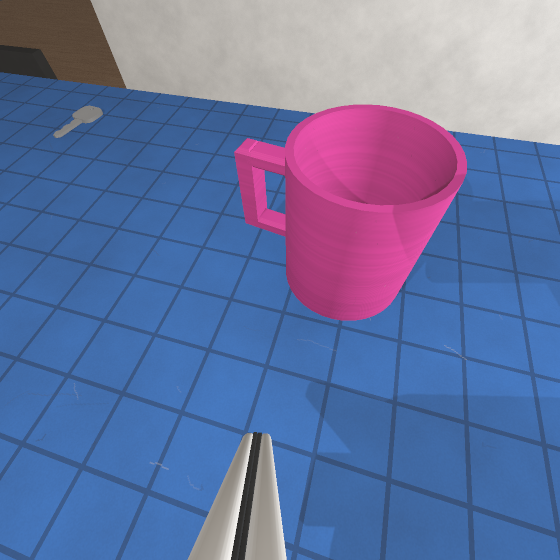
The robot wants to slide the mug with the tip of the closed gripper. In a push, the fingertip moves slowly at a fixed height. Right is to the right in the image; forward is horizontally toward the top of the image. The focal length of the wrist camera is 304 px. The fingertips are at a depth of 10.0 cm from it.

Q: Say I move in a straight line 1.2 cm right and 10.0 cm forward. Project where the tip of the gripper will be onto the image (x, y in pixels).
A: [289, 219]

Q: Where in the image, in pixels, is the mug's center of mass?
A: [340, 226]

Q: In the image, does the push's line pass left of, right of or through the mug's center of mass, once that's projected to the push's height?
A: Left of it

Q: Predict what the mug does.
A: It slides, and turns clockwise by about 15° (seen from above).
